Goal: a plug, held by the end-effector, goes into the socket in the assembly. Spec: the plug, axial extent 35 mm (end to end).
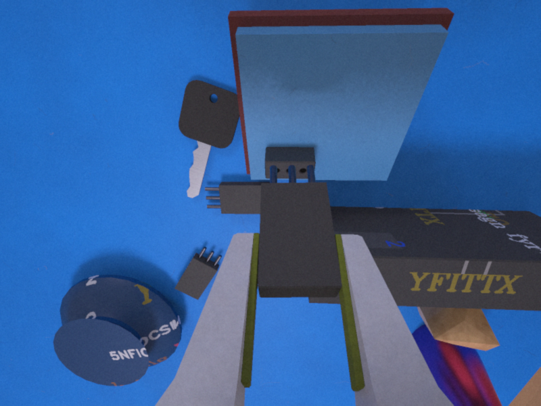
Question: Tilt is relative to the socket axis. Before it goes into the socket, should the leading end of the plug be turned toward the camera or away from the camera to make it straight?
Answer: away
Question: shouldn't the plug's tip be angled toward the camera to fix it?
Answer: no
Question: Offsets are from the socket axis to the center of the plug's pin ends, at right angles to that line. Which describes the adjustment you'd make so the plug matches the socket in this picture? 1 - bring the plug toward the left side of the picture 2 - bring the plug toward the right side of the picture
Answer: 1
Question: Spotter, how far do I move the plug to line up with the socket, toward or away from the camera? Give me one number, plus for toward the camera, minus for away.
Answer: -20.7 mm
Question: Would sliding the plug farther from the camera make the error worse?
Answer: No
